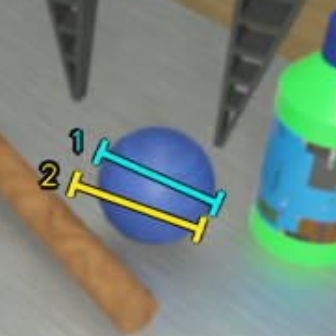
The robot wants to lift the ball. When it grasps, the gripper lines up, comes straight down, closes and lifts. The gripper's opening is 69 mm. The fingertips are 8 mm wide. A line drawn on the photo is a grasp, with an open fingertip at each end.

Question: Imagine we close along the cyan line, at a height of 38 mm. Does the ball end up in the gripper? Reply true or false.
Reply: true
